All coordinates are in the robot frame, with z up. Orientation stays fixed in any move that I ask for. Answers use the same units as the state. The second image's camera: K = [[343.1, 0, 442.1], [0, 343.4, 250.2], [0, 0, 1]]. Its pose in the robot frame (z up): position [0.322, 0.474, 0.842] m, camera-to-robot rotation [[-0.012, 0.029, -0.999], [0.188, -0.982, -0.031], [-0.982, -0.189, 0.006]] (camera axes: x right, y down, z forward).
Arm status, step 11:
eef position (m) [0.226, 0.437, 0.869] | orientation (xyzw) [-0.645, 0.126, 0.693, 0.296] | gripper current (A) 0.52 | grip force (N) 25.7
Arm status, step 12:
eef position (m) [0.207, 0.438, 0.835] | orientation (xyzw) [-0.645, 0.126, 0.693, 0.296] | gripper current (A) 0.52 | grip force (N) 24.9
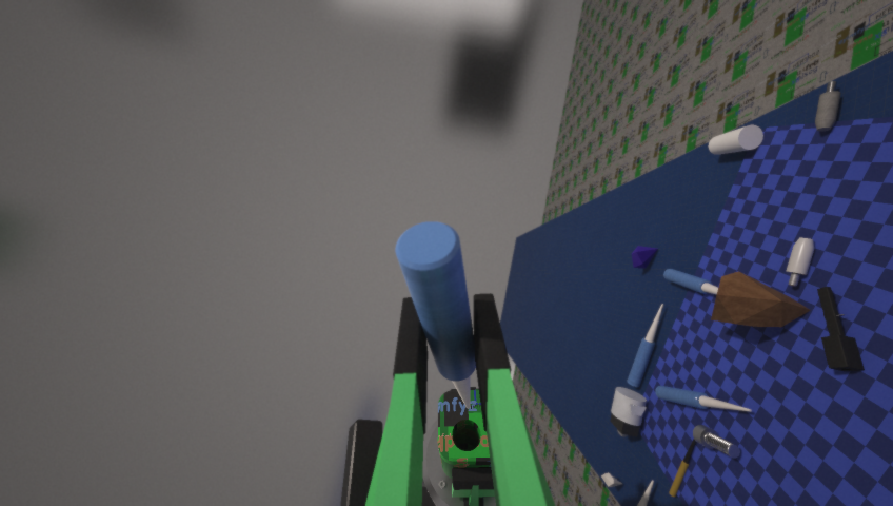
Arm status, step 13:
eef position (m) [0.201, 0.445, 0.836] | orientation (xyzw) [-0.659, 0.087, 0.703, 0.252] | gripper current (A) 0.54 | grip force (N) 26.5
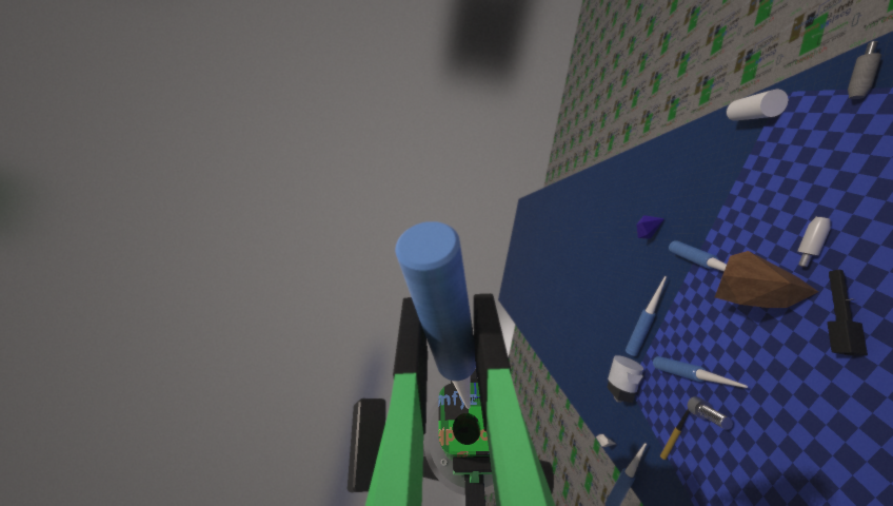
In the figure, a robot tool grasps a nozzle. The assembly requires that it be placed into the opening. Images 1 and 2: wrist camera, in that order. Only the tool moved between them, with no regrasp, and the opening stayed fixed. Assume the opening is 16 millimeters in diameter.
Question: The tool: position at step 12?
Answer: [0.207, 0.438, 0.835]
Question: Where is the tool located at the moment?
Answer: [0.201, 0.445, 0.836]
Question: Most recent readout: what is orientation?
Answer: [-0.659, 0.087, 0.703, 0.252]
